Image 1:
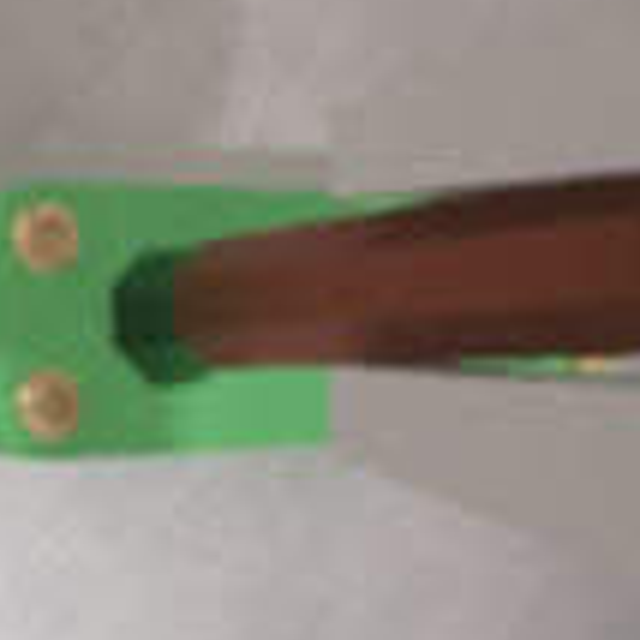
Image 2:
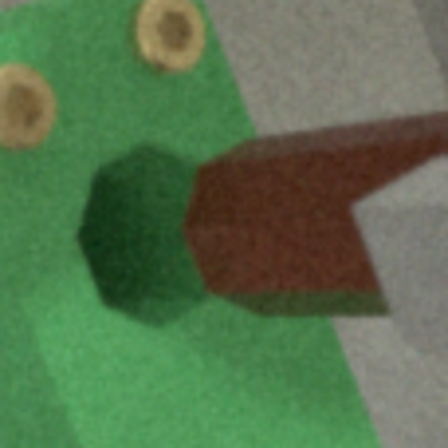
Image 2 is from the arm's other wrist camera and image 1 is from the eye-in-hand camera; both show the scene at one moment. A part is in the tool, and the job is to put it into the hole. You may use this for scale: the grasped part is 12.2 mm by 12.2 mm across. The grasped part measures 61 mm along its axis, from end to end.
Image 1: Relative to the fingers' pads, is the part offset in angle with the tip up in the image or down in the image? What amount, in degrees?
Down, 3°
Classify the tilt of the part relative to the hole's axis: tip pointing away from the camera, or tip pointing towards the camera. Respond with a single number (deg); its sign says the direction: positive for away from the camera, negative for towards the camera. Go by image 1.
0
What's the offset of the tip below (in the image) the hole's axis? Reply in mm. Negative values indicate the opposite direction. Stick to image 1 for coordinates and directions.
-1
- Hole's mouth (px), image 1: (175, 315)
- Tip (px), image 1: (230, 304)
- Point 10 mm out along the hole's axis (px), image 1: (226, 311)
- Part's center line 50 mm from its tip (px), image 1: (597, 267)
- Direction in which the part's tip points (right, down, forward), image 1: [-0.41, 0.09, 0.91]
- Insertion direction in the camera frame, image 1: [-0.42, 0.08, 0.90]
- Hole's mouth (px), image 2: (156, 235)
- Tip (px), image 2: (253, 227)
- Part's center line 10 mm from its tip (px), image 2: (351, 220)
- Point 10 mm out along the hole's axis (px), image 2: (239, 231)
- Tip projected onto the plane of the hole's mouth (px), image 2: (161, 231)
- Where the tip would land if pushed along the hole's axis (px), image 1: (174, 309)
